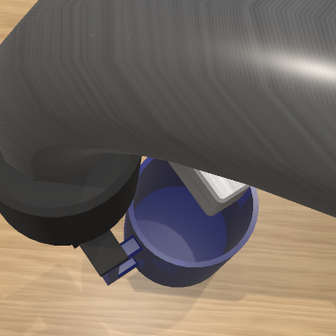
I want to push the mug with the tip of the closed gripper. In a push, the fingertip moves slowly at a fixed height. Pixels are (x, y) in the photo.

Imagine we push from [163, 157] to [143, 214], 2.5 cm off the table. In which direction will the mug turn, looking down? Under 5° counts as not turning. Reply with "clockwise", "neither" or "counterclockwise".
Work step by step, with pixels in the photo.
In the photo, it goes mostly down.
The center of mass is at [176, 226]. Projected to the push's height, it's at [173, 232].
The push's line passes left of the center of mass.
Pushing down, left of the center of mass, turns it counterclockwise.
Answer: counterclockwise
